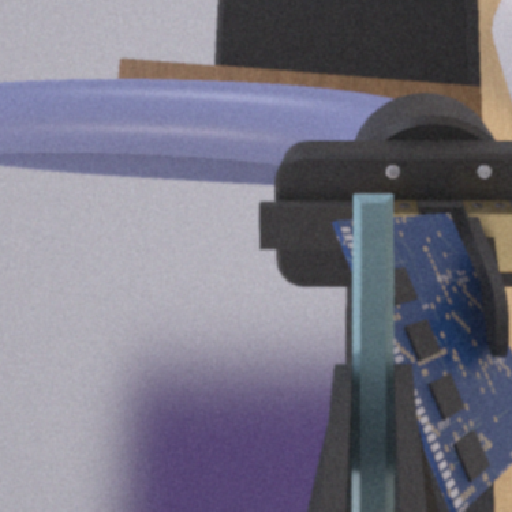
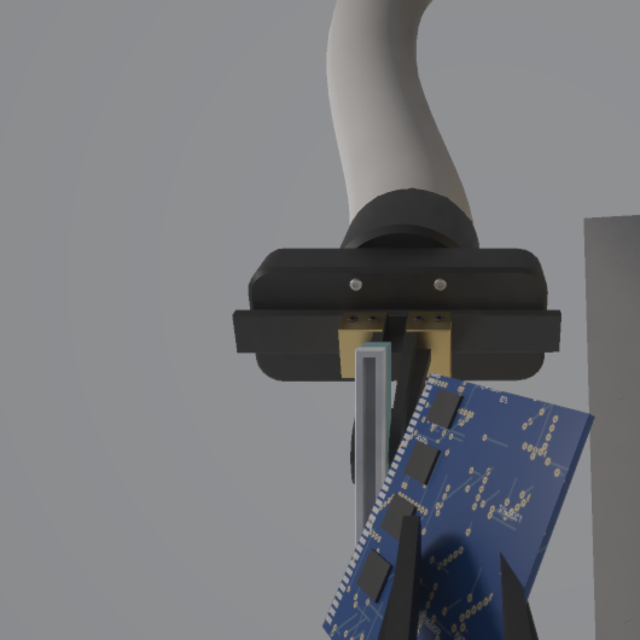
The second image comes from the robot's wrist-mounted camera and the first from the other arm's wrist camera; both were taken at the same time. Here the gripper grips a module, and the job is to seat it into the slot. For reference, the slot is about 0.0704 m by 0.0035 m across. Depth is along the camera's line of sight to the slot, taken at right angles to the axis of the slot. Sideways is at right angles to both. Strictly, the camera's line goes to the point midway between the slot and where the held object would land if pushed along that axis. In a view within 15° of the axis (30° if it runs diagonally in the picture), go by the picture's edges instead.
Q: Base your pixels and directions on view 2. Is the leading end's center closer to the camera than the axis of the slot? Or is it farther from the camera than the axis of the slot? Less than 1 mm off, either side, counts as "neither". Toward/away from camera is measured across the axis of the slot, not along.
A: Closer

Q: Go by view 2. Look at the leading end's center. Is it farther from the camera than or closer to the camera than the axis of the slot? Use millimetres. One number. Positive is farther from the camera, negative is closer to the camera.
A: -2

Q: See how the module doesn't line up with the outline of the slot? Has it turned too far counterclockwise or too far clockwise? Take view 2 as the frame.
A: clockwise

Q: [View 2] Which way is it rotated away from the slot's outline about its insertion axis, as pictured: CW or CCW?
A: CW

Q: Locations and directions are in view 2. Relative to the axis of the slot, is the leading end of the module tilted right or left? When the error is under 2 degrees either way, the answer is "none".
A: Left

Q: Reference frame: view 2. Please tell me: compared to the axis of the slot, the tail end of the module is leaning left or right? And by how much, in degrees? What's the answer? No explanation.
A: 26.0 degrees right

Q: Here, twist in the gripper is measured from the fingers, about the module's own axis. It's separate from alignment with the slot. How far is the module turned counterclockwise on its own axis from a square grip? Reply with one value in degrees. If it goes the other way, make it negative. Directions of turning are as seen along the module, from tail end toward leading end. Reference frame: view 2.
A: -26.2

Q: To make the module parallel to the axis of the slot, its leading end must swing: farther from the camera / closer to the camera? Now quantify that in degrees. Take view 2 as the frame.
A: 11.1 degrees closer

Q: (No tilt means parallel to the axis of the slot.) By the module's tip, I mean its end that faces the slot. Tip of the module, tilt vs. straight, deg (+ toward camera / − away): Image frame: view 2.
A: -11.1°
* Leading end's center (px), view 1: (391, 360)
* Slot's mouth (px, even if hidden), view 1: (373, 368)
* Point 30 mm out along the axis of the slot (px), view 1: (373, 342)
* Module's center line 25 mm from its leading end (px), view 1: (436, 342)
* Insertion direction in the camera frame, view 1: [0.02, -0.11, -0.99]
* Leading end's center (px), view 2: (381, 494)
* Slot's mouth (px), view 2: (369, 486)
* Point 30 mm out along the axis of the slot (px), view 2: (352, 524)
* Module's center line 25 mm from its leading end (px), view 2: (421, 523)
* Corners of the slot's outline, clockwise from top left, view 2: (362, 357), (375, 357), (375, 616), (362, 616)
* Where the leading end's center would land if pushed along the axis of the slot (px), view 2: (384, 486)
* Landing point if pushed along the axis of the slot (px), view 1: (392, 368)
